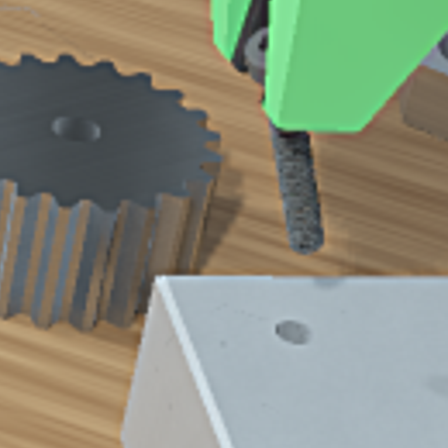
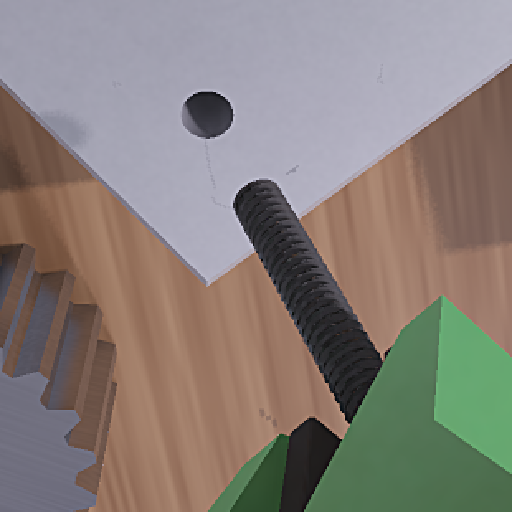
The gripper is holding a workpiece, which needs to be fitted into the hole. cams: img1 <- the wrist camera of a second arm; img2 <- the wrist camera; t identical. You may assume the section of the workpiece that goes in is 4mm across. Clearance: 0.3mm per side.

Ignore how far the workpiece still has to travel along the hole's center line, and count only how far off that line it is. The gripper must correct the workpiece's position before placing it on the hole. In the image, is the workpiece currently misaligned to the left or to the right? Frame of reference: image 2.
To the right
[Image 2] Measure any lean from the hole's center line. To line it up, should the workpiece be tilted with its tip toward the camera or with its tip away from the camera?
Tilt it 10° with its tip away from the camera.
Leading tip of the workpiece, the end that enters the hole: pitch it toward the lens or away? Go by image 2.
Away
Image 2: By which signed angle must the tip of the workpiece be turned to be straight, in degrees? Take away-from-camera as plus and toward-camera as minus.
+10°
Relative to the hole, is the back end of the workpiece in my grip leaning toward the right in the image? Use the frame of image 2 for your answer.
Yes
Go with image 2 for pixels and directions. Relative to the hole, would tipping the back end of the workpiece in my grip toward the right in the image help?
No
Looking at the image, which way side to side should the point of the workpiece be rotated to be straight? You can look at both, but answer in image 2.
Right
